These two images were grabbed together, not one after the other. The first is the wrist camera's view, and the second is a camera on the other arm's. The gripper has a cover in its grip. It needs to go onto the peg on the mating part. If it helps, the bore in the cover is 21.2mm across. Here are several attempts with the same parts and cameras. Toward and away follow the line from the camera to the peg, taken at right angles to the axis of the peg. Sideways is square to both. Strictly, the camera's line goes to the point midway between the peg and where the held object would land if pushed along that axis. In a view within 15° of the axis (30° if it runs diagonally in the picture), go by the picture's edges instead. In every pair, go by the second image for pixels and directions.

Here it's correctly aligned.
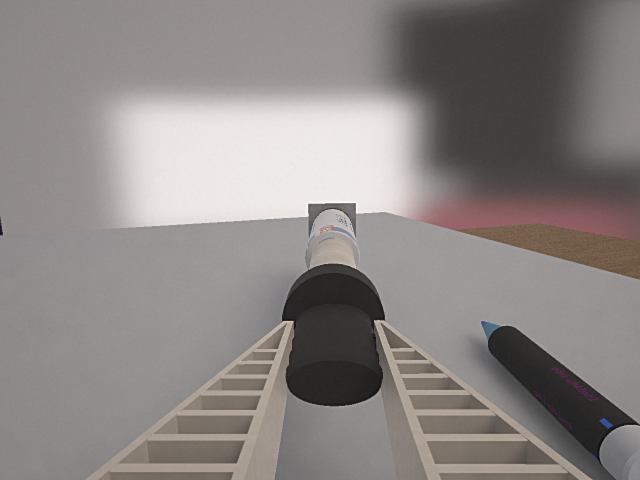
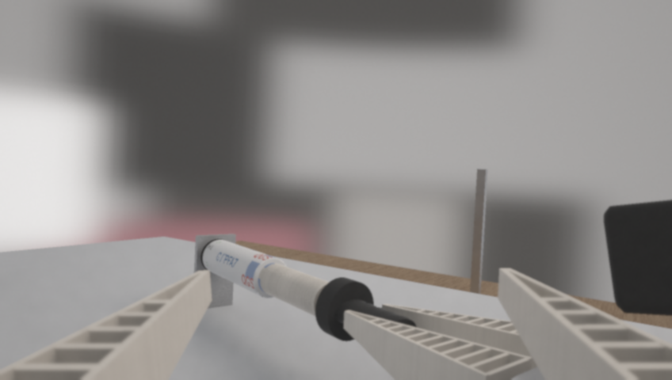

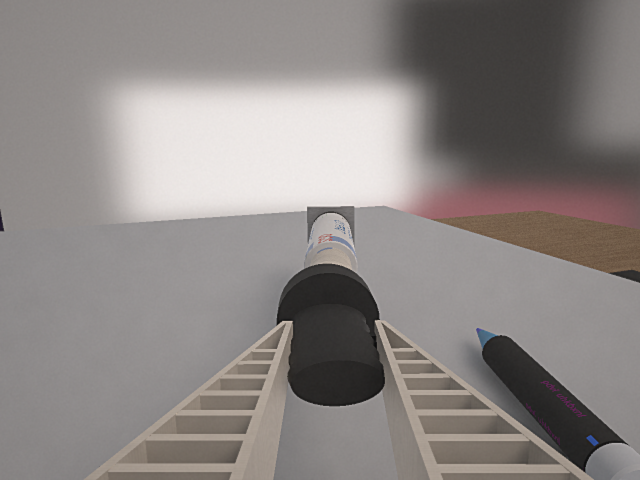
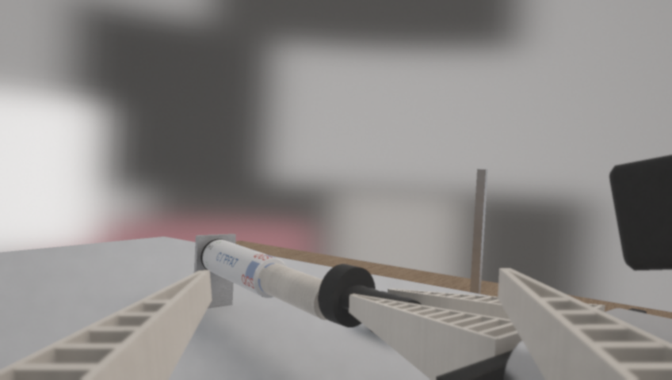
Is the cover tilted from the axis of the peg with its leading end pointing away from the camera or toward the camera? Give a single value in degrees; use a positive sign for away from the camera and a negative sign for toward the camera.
-2.9

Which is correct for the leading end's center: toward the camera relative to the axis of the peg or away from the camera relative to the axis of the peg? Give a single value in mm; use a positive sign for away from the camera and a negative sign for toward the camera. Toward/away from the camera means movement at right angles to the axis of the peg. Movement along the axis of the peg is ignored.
-4.3

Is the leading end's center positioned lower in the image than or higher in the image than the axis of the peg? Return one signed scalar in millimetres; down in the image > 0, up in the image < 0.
-6.7
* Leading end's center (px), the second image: (340, 292)
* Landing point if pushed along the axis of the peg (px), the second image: (327, 288)
